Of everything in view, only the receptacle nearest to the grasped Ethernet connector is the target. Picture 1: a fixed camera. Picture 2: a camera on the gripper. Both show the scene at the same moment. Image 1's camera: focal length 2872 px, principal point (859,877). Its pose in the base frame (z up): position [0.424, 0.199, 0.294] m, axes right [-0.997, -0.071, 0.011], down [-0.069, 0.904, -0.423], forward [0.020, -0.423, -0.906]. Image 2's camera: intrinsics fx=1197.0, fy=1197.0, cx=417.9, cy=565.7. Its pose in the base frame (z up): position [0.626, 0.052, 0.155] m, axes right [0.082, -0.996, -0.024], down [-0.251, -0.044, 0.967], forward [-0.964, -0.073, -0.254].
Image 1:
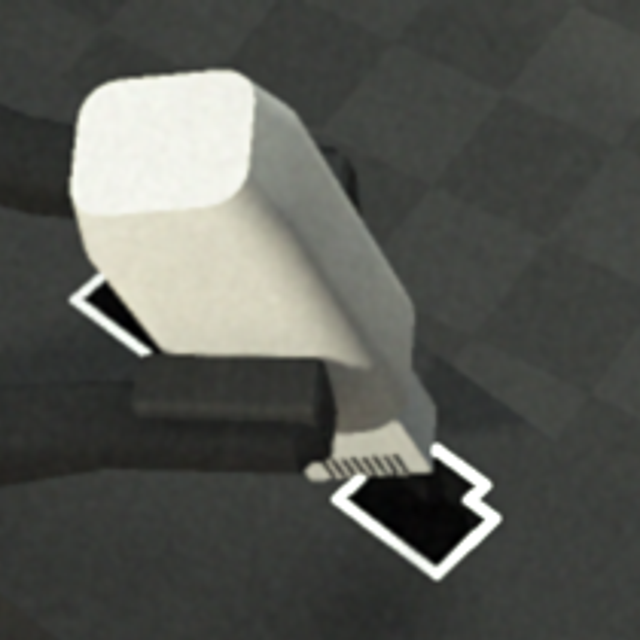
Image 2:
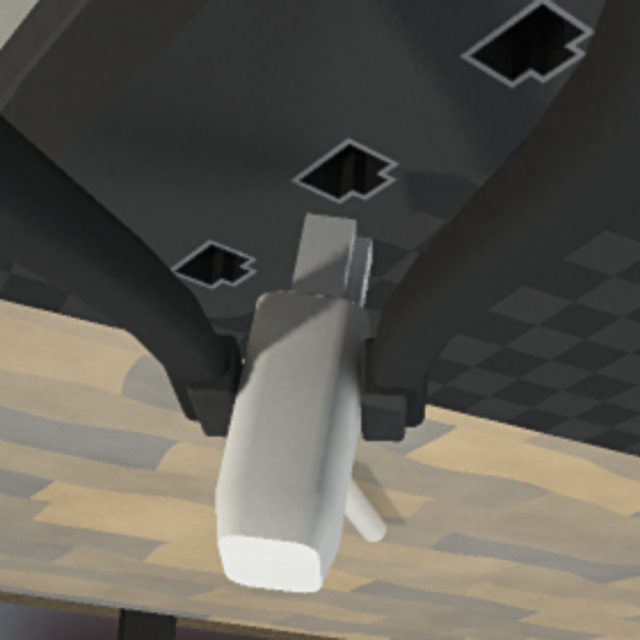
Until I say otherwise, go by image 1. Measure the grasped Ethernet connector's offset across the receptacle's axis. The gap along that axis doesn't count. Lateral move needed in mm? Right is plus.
2.3 mm

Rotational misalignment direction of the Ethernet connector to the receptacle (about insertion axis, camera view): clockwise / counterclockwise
counterclockwise

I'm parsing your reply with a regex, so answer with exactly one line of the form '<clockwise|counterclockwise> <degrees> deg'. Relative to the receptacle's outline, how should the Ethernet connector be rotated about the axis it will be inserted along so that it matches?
clockwise 39 deg

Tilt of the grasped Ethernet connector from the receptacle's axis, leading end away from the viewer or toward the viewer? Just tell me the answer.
Away

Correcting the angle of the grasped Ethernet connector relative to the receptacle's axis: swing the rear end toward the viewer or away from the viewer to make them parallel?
Away

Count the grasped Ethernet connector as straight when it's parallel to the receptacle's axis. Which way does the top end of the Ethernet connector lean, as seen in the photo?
Left

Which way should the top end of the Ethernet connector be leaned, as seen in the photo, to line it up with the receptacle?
Right
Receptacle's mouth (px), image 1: (416,509)
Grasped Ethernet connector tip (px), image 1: (374,445)
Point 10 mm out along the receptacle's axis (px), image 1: (402,451)
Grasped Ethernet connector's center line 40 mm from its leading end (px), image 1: (210,210)
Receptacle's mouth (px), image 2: (344,172)
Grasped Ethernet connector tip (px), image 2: (332,244)
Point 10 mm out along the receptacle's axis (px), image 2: (341,234)
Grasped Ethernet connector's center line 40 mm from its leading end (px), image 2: (284,496)
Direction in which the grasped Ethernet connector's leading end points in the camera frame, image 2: [0.12, -0.90, 0.42]
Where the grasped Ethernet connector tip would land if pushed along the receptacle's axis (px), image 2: (335,163)
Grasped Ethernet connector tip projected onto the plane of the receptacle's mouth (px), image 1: (393,518)

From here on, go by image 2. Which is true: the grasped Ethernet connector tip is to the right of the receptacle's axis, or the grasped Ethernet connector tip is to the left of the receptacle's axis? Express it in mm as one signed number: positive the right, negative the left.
-1.2

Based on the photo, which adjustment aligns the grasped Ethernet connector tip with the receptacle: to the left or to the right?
Right
